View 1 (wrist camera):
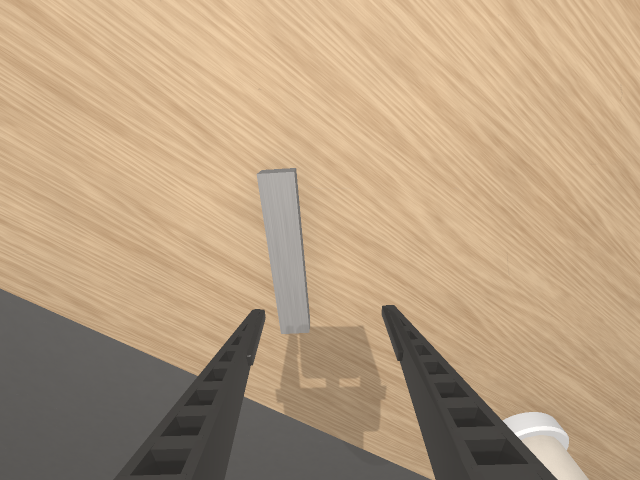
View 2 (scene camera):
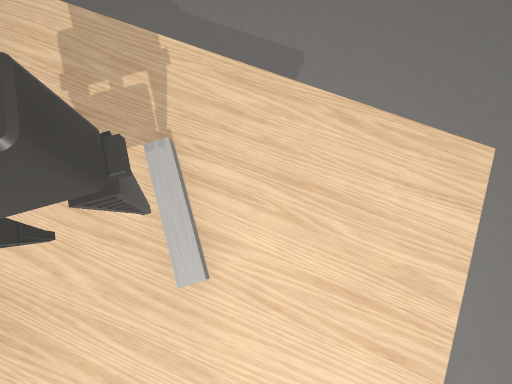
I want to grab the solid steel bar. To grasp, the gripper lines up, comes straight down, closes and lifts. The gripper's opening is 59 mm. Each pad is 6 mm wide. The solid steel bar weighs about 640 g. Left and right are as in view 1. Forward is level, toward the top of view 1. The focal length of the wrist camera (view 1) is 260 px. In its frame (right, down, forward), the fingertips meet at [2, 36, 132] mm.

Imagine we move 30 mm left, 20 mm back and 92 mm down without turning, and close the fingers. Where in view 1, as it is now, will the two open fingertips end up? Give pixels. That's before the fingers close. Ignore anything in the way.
[252, 262] and [320, 260]

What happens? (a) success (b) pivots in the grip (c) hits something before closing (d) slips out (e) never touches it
a

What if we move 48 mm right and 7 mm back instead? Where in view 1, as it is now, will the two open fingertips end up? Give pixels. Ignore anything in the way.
[359, 324] and [472, 320]

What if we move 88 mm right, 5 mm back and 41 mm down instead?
[410, 278] and [499, 275]

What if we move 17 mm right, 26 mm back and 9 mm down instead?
[301, 339] and [403, 335]

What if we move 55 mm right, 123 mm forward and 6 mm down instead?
[400, 13] and [572, 7]
